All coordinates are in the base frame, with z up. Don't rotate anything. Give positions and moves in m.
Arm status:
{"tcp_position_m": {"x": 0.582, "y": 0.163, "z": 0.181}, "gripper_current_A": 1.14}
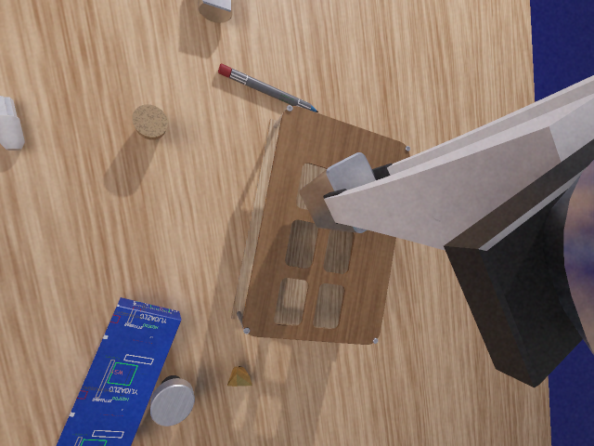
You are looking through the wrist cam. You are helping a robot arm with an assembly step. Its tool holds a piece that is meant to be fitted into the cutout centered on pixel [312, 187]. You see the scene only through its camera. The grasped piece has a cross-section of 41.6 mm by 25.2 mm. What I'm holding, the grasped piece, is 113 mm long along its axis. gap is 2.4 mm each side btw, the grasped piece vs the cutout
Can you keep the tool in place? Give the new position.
{"x": 0.582, "y": 0.163, "z": 0.181}
